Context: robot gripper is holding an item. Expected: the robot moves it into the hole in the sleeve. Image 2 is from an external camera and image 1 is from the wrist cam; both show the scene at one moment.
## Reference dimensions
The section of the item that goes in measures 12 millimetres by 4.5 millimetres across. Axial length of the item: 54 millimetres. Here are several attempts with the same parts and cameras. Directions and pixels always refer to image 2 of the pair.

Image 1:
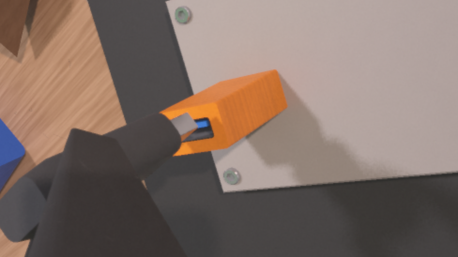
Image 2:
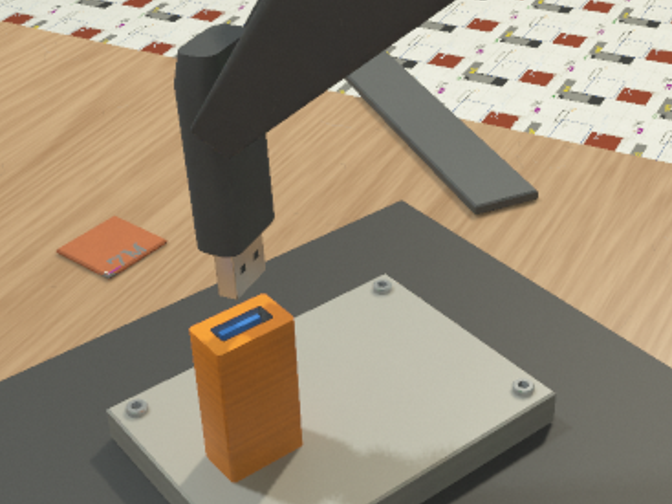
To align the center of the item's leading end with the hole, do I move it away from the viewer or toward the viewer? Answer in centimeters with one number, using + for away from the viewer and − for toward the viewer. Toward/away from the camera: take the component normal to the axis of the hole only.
-0.27
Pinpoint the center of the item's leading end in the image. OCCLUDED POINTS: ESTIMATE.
[242, 282]
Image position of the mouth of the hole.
[241, 323]

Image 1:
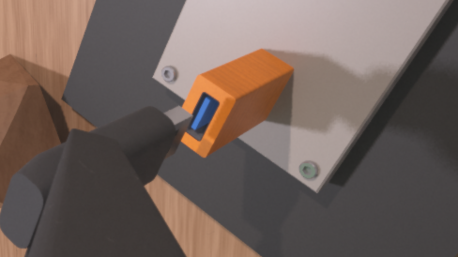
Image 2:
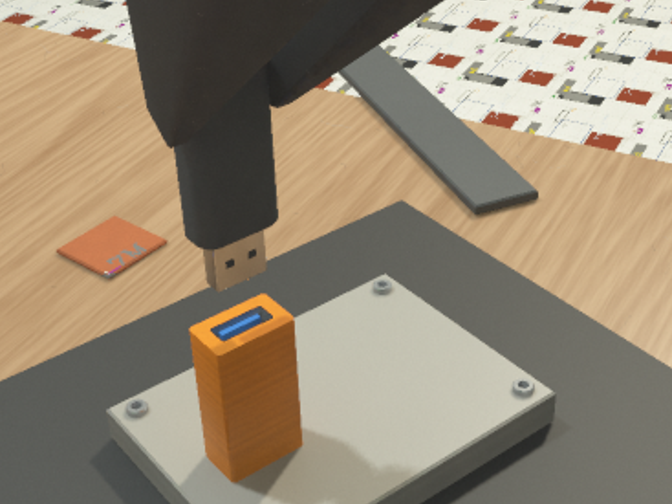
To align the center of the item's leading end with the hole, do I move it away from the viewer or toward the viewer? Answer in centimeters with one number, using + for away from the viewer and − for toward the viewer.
0.00
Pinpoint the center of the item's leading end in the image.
[237, 276]
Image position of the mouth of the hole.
[241, 323]
